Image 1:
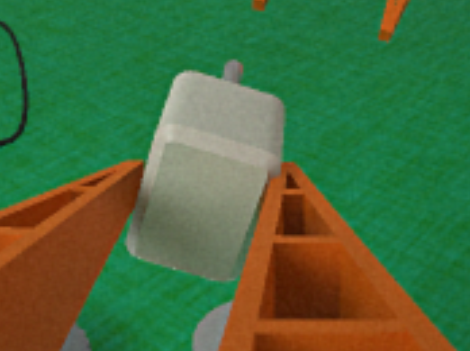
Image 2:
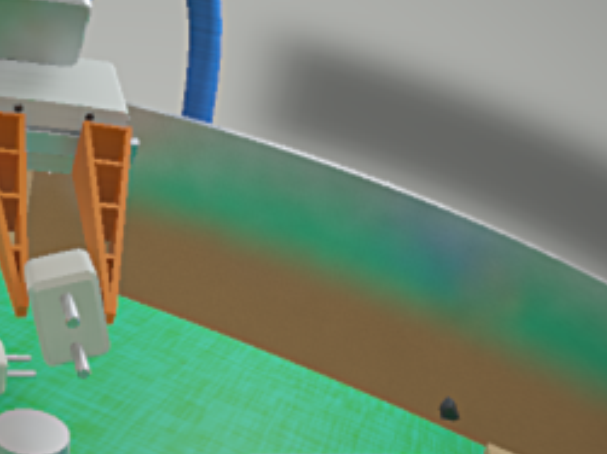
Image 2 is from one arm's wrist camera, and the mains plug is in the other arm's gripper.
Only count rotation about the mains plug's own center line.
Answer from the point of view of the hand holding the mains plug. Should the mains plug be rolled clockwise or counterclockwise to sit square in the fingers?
Counterclockwise

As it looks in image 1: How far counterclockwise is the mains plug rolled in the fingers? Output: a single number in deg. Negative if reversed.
-19
